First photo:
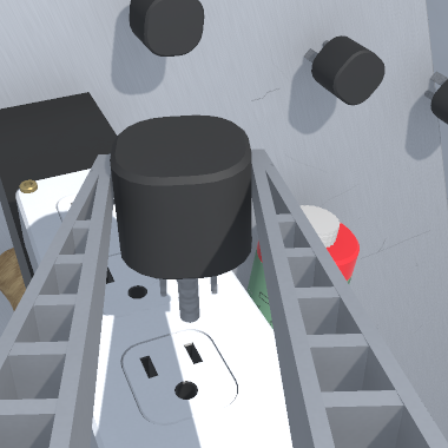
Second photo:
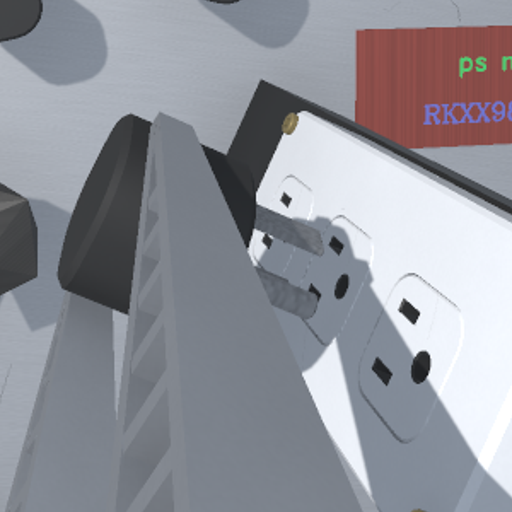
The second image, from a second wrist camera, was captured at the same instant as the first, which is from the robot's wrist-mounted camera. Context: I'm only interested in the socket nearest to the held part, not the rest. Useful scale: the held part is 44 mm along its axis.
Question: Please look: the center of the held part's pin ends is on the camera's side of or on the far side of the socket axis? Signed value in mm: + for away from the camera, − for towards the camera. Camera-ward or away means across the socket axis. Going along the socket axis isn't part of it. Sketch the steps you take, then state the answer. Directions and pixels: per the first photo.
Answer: The first photo: tip at [189, 301], socket at [178, 373]
The second photo: tip at [308, 286], socket at [406, 352]
Let g be the gap along the axis, d the offset away from the first photo's camera, and s the offset to the right in the first photo
s ≈ 3.6 mm
In the first photo it looks 17.0 mm out along the axis: 0.66 g + 0.75 d - 0.01 s = 17.0
In the second photo it looks -4.4 mm across the axis (down is positive): -0.55 d - 0.83 s = -4.4
Solving: g = 22.9 mm, d = 2.6 mm
So: 2.6

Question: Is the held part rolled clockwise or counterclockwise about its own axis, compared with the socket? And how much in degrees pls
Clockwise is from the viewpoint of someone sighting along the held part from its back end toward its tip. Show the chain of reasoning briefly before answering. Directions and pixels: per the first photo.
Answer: Across its tip, its midline runs from [160, 302] to [218, 300]
Matched to the socket, that would run from [162, 309] to [215, 293]
So it's rolled about 20° clockwise
So: 20 degrees clockwise

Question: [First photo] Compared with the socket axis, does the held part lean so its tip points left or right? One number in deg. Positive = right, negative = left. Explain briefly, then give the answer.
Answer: Tip at [189, 301]
30 mm back along its center line: [183, 198]
If it were straight, that would be at [186, 201]
The difference has a component of 2.9 px left
At about 4.42 px/mm, that's 2.9 / 4.42 = 0.7 mm
Its back end leans asin(0.7 / 30) = 1° that way, so its tip points right
So: 1

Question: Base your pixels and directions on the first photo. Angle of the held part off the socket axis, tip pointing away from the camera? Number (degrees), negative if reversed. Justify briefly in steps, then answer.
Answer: If it were straight, the held part would be seen about 47° from end-on
It's seen about 50° from end-on
Its back end leans 50 - 47 = 3° away from the camera, so its tip points towards the camera
So: -3
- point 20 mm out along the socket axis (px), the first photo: [175, 317]
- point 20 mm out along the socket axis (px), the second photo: [314, 315]
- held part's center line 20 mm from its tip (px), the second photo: [211, 246]
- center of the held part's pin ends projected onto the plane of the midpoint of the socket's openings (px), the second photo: [413, 329]
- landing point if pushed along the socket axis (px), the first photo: [191, 365]

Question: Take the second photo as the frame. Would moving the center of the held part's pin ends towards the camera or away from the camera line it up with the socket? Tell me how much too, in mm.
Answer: 0.2 mm towards
